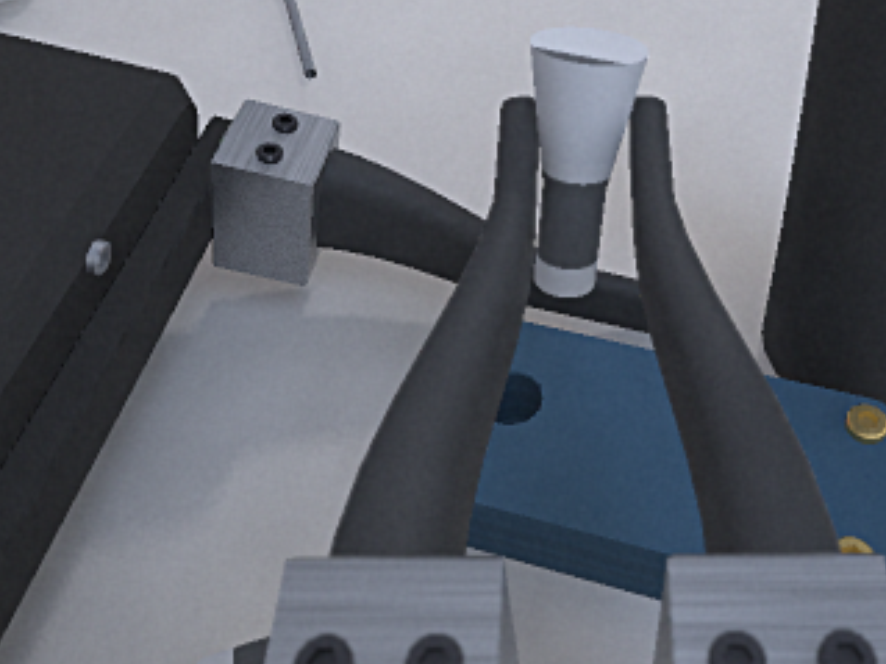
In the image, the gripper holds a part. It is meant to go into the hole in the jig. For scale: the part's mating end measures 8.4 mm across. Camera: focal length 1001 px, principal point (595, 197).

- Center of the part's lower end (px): (564, 281)
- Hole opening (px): (511, 397)
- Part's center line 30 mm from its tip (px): (586, 76)
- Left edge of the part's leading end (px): (535, 280)
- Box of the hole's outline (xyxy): [480, 372, 542, 423]
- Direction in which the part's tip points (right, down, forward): [-0.11, 0.89, 0.44]
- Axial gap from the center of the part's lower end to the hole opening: 25 mm
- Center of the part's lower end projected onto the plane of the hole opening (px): (568, 392)
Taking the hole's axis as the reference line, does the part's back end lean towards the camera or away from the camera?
Away
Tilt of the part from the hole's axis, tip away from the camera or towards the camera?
Towards
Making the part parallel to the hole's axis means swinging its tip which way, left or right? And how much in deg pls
Right, 8 degrees
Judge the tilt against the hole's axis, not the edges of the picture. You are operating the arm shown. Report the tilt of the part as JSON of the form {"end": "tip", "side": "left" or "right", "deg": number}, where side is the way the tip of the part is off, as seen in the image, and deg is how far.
{"end": "tip", "side": "left", "deg": 8}
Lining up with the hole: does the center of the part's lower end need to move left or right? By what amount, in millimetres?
Left, 9 mm
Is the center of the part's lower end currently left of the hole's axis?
No
